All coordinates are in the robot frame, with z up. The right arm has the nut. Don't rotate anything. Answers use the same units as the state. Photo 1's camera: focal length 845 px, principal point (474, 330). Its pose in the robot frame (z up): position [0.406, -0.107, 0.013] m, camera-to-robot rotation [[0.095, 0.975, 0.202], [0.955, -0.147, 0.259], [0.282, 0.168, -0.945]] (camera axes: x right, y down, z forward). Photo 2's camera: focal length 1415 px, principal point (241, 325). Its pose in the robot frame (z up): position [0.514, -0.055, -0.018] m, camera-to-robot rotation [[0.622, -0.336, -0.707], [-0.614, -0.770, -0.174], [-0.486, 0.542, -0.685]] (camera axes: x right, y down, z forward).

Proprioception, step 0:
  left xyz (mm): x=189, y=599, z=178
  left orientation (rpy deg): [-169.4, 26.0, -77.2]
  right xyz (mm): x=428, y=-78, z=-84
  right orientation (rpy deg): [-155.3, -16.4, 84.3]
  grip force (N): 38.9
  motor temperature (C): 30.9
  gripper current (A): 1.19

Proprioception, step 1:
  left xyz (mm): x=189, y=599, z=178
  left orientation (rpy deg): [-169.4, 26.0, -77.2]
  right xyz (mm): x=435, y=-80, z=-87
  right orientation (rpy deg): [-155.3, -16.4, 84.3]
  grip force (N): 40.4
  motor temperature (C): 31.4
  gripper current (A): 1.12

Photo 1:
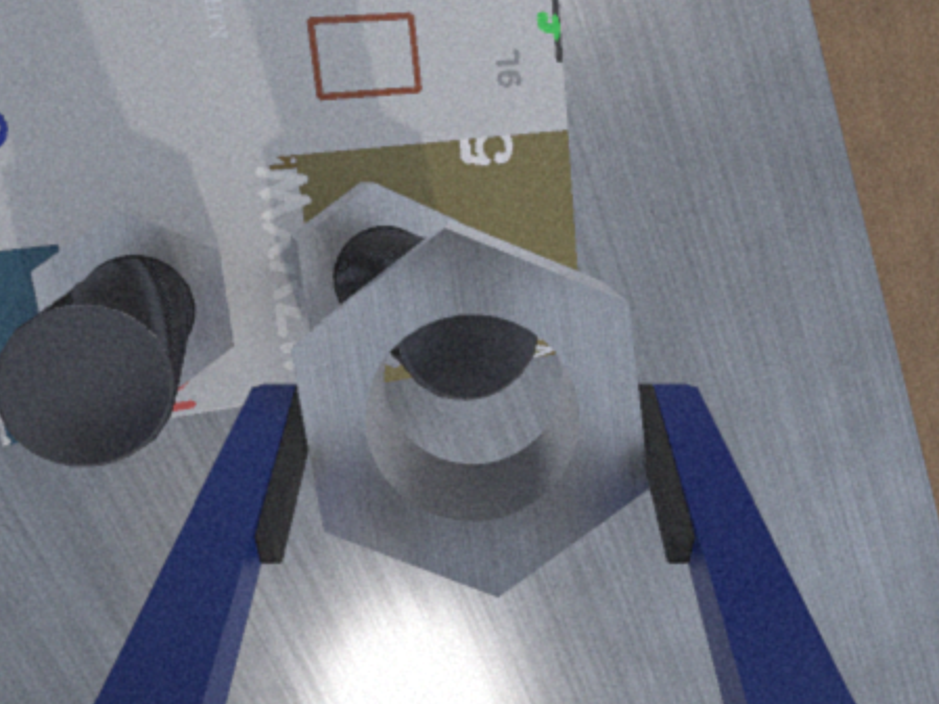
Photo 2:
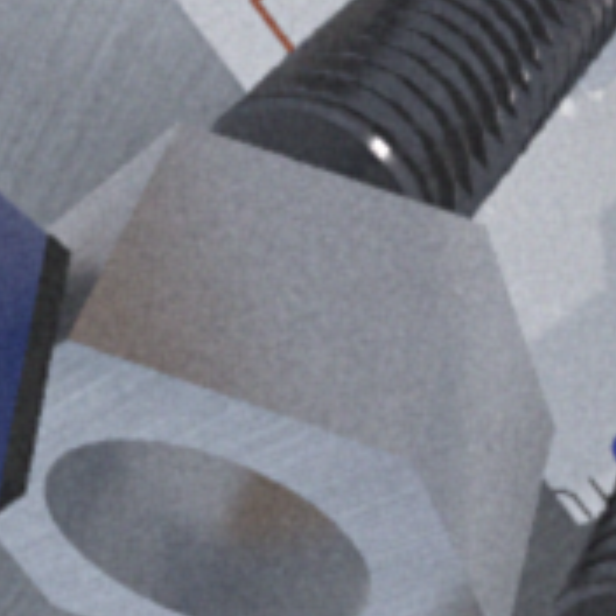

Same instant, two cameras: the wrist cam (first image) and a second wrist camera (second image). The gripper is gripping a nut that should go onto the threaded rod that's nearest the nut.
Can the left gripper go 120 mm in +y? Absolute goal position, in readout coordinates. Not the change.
x=189, y=719, z=178

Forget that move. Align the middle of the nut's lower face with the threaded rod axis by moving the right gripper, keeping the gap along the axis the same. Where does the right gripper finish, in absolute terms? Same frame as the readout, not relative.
x=431, y=-76, z=-87
